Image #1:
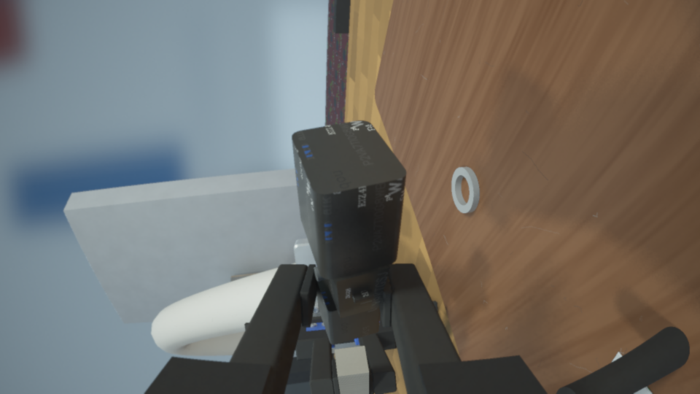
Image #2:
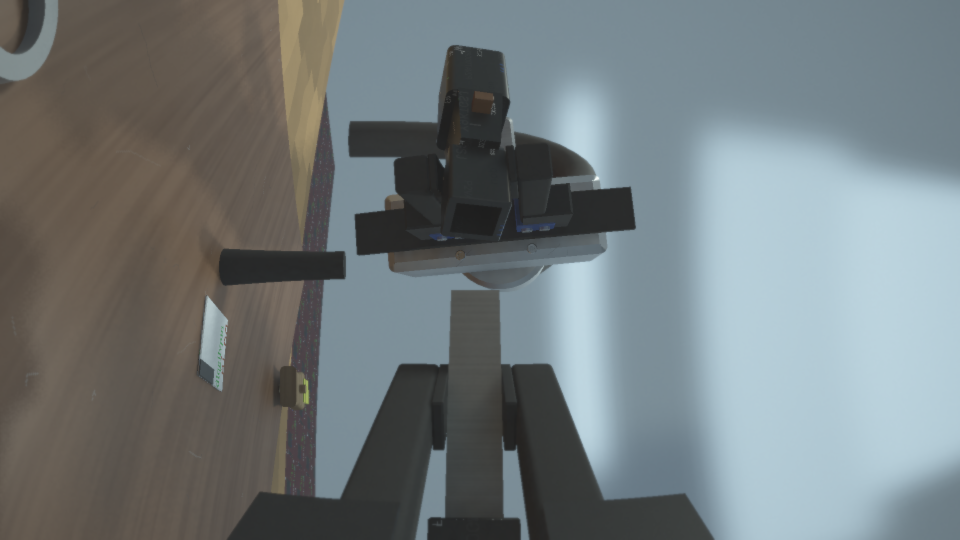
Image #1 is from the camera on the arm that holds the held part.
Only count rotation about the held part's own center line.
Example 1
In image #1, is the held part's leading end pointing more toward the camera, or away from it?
away

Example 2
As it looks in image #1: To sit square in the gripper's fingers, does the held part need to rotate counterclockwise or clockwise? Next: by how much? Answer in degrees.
18° clockwise

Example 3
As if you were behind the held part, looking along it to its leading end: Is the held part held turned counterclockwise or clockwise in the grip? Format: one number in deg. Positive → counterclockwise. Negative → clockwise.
18
